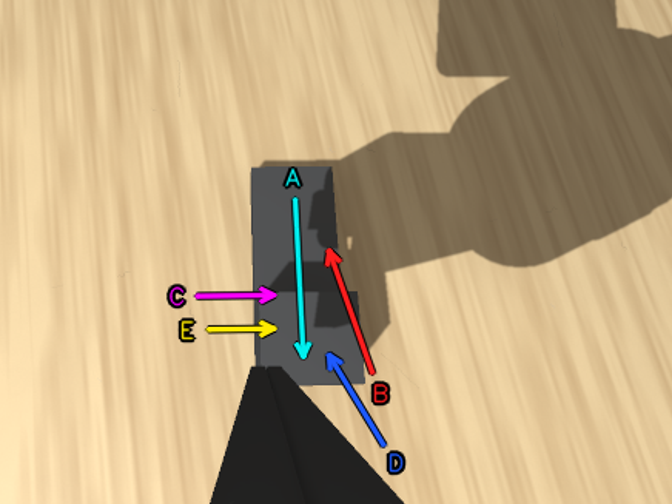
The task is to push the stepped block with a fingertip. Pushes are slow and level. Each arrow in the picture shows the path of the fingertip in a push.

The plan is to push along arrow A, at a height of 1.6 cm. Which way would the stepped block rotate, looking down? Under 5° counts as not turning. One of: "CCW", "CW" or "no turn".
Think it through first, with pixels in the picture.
The push goes from [295, 199] to [303, 356].
In the picture, it goes mostly down.
The center of mass is at [299, 298].
The push's line passes through the center of mass.
Pushing down, through the center of mass, slides it with almost no turn.
Answer: no turn
